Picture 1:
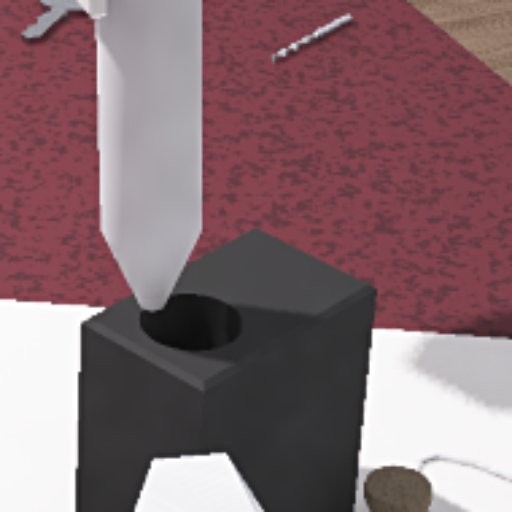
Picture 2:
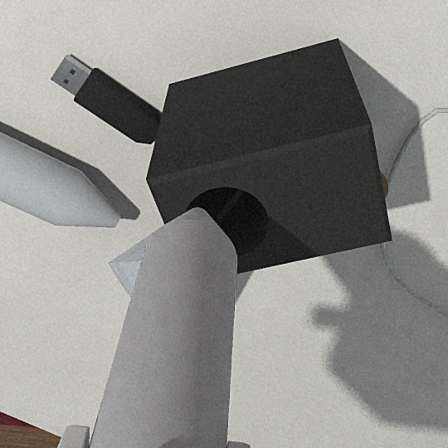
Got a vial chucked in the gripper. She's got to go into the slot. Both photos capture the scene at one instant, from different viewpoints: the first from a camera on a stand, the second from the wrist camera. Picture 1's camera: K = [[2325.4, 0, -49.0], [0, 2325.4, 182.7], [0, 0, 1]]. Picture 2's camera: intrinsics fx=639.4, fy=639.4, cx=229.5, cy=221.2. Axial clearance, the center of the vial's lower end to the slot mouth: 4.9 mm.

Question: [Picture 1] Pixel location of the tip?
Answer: (152, 304)
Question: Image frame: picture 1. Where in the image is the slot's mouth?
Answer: (191, 321)
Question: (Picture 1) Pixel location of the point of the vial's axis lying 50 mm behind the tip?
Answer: (150, 140)
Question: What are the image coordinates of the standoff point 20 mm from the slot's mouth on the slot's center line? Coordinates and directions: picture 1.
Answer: (194, 259)
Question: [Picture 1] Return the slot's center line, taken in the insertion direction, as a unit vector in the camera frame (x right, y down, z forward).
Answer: [0.00, 0.87, 0.50]
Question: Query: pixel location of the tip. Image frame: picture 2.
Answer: (197, 216)
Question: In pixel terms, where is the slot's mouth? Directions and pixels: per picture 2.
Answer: (226, 223)
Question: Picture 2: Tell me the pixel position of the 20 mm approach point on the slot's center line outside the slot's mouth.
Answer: (224, 260)
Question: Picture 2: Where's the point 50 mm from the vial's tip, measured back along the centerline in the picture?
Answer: (180, 317)
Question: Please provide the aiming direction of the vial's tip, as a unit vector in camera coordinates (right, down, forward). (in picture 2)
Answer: [0.04, -0.52, 0.86]
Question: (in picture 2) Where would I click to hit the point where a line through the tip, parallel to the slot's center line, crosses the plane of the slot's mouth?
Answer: (198, 208)
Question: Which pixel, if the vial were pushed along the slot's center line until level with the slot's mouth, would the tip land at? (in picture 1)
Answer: (151, 319)
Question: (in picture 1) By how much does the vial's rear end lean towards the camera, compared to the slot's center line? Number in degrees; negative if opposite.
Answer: -1
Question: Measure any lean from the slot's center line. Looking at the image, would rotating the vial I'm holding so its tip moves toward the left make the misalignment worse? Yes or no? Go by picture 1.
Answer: No
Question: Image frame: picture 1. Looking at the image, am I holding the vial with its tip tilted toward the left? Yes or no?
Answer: No
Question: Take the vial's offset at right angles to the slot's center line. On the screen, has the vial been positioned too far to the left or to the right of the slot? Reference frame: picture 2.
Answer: It has been positioned too far to the left.
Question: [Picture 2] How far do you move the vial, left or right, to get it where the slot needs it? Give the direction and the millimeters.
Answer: 9.3 mm right
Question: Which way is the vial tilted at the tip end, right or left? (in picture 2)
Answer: Right
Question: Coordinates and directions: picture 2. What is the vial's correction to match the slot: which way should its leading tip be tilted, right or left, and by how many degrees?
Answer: Left, 2 degrees
